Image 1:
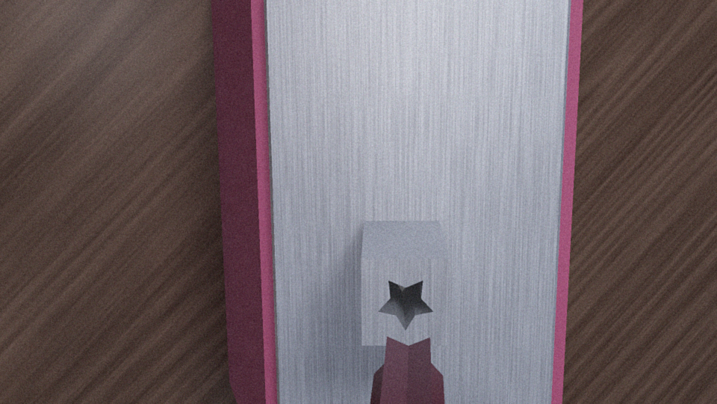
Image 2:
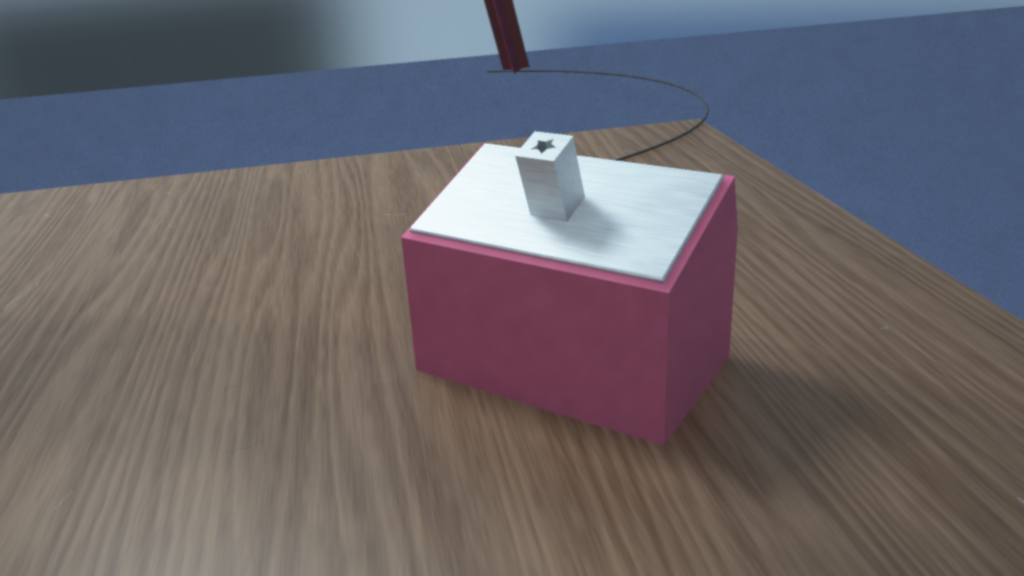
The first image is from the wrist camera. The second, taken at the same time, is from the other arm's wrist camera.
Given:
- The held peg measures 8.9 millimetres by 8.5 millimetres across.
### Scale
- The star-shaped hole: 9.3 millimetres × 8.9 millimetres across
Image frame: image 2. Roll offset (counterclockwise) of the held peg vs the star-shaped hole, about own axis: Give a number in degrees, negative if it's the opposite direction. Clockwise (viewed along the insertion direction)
0
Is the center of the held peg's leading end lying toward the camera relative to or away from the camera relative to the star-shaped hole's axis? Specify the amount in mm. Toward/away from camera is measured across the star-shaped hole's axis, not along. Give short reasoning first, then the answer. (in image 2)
Image 2: tip at [517, 66], star-shaped hole at [543, 145]
Image 1: tip at [408, 363], star-shaped hole at [405, 303]
Let g be the gap along the axis, d the offset away from image 2's camera, and s the offset to the right in image 2
s ≈ -2.6 mm
In image 2 it looks 26.2 mm out along the axis: 0.84 g + 0.54 d = 26.2
In image 1 it looks -0.3 mm across the axis (right is positive): 0.86 d + 0.5 s = -0.3
Solving: g = 30.4 mm, d = 1.2 mm
Final answer: away, 1.2 mm
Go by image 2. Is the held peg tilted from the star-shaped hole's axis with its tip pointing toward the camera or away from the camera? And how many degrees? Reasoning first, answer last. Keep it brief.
Tip at [517, 66]
20 mm back along its center line: [502, 10]
If it were straight, that would be at [503, 8]
The difference has a component of 1.2 px toward the camera
At about 1.37 px/mm, that's 1.2 / 1.37 = 0.9 mm
Its back end leans asin(0.9 / 20) = 3° that way, so its tip points away from the camera
Final answer: away, 3 deg
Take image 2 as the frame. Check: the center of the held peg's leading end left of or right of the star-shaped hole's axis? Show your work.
Tip at [517, 66], star-shaped hole at [543, 145]
Gap along the axis ≈ 30.4 mm
Pushed straight in, it lands at [536, 145]
Its miss has a component of 7.5 px left
Scale that way ≈ 2.93 px/mm
Offset = 7.5 / 2.93 = 2.6 mm
Final answer: left
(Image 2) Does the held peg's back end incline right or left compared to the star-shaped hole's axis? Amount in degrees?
left, 1 deg
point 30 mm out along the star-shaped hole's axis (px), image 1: [412, 381]
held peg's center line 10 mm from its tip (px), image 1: [407, 398]
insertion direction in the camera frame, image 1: [0.02, -0.23, 0.97]
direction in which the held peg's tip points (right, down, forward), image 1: [0.07, -0.23, 0.97]
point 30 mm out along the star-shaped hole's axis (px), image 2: [525, 67]
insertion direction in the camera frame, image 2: [0.22, 0.73, 0.65]
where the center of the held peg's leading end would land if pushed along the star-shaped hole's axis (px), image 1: [402, 287]
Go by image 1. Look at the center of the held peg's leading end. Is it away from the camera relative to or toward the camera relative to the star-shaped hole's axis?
toward
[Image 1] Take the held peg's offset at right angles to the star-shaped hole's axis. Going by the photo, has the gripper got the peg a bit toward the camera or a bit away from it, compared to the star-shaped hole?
A bit toward the camera, 2.8 mm.
